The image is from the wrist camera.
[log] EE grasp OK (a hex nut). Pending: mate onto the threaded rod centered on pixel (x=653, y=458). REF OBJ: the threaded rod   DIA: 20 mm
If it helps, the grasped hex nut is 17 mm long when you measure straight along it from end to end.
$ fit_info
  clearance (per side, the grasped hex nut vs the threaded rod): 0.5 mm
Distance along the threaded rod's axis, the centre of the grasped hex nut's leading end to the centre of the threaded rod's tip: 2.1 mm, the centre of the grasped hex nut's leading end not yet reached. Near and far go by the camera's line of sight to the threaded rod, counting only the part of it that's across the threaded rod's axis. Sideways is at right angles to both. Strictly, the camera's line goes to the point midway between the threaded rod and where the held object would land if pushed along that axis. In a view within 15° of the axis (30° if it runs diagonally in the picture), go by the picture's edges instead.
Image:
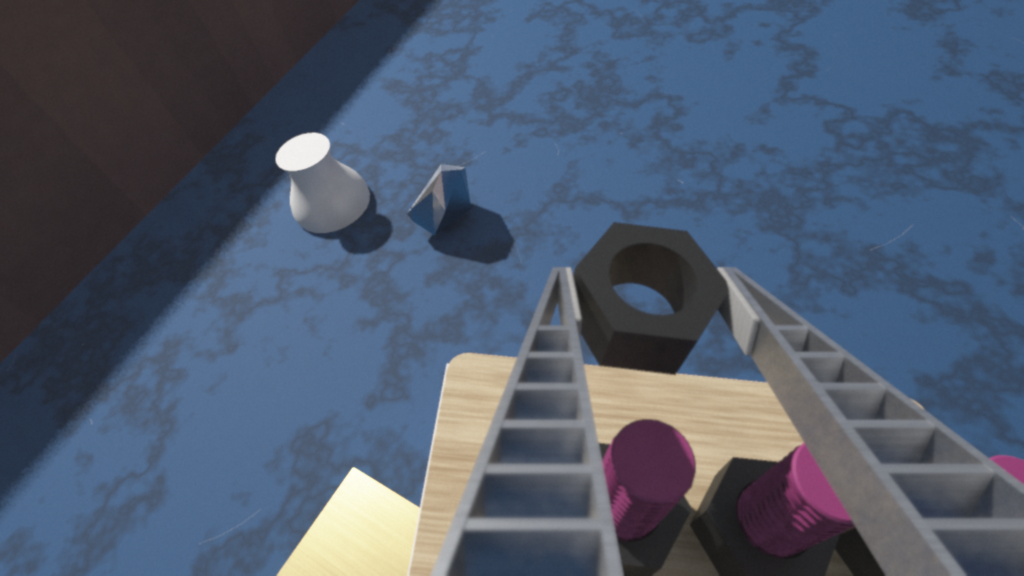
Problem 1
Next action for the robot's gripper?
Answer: Swing the hex nut's back end 2° left, pivoting on its leading end. Shift the hex nut 18.0 mm right and 31.9 mm to the near side. Then push it straight on.
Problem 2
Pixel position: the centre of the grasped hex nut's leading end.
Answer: (635, 316)
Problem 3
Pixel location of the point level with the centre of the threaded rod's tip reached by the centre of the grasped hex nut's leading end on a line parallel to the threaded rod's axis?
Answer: (634, 320)
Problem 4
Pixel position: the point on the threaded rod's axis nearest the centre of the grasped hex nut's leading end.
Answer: (655, 455)
